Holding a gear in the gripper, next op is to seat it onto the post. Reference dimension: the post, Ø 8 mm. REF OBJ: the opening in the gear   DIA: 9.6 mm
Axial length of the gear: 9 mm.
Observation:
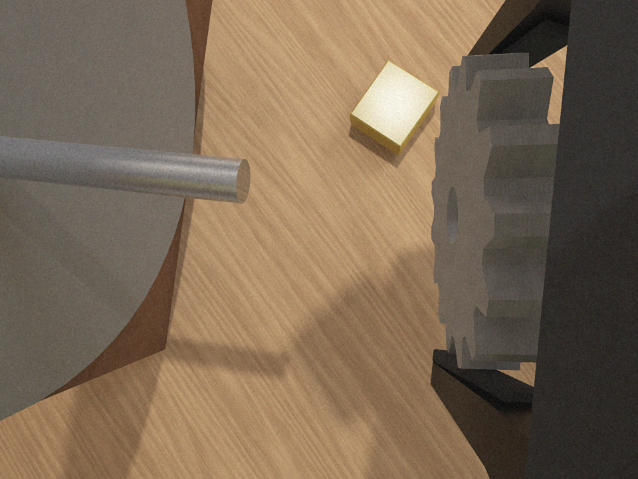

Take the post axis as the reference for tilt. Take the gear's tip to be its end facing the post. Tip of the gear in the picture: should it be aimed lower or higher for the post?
higher
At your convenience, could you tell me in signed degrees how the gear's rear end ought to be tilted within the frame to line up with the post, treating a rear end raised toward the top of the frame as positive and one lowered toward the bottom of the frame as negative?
-7°
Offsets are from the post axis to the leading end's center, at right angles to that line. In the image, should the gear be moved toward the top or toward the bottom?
Top
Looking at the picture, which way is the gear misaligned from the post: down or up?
Down
